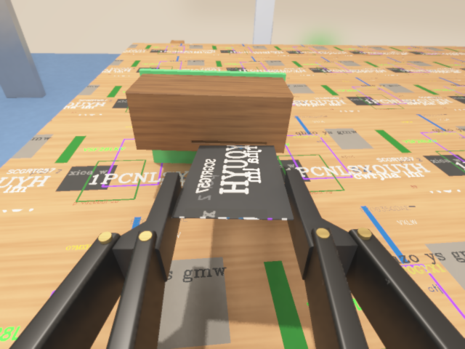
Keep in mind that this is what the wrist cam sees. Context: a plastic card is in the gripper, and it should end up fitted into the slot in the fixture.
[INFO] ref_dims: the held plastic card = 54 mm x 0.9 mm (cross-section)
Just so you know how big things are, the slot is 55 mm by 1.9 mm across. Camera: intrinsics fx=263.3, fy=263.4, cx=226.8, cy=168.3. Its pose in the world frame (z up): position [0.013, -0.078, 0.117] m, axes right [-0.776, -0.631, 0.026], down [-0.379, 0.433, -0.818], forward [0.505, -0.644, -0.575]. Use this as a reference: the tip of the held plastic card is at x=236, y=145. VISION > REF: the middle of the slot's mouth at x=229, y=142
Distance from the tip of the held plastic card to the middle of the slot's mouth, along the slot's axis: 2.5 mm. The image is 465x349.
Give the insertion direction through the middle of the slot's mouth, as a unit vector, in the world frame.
[0.63, -0.78, 0.00]

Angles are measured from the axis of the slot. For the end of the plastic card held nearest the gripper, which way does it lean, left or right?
left

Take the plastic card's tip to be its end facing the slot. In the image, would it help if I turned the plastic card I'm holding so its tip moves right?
No

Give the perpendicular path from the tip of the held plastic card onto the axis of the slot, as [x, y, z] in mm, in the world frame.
[4.2, 3.4, 0.8]

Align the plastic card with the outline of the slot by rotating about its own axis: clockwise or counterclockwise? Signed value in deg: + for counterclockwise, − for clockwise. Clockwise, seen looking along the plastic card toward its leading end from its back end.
-3

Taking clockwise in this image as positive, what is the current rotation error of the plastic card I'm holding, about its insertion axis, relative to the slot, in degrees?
-3°

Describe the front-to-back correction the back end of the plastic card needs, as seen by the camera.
Leaning away from the camera

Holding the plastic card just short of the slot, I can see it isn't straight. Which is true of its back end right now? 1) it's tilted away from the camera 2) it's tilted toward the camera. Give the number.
2

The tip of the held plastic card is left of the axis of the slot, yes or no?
No

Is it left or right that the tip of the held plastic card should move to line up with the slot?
Left

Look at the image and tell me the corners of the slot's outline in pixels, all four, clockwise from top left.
x=192, y=140, x=265, y=142, x=265, y=144, x=192, y=143

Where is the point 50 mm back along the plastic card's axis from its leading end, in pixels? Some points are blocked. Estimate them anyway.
x=234, y=178

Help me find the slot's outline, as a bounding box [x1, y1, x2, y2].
[192, 140, 265, 144]

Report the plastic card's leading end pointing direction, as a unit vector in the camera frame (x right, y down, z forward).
[0.06, -0.45, 0.89]

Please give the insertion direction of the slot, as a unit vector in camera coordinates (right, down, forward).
[0.00, -0.57, 0.82]

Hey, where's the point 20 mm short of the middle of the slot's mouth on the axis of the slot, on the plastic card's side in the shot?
x=229, y=157

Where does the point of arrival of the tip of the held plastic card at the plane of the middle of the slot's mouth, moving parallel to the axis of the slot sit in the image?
x=236, y=144
